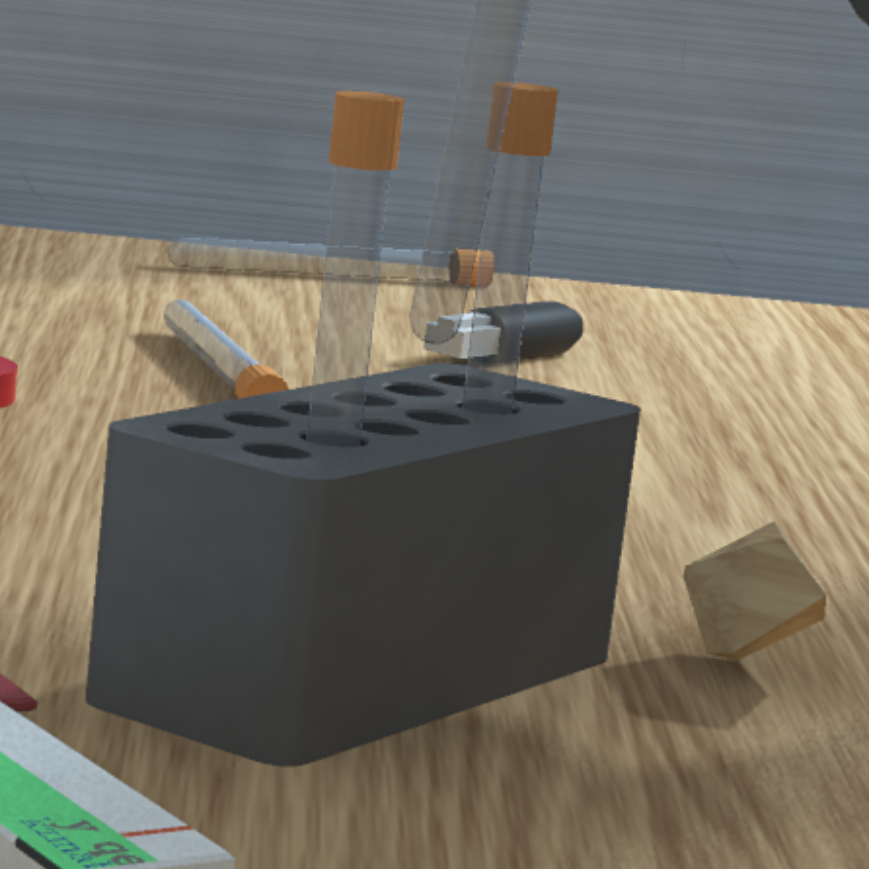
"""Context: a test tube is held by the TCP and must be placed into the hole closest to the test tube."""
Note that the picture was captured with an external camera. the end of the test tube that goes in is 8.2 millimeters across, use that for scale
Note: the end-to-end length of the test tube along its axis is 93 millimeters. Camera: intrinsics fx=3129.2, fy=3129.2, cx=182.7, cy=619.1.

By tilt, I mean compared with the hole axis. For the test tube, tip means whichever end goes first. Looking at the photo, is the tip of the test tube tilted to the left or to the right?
To the left.
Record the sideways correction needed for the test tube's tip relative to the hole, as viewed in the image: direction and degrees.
Right, 5°
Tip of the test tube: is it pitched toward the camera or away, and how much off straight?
Away, 11°
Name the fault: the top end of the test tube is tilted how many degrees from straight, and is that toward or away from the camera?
11 degrees toward the camera
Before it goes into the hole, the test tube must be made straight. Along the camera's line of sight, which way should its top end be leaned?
Away from the camera
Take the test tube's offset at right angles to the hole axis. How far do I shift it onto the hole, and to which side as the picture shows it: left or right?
2.6 mm to the right
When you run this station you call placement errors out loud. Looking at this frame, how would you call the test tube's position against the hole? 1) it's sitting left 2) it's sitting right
1
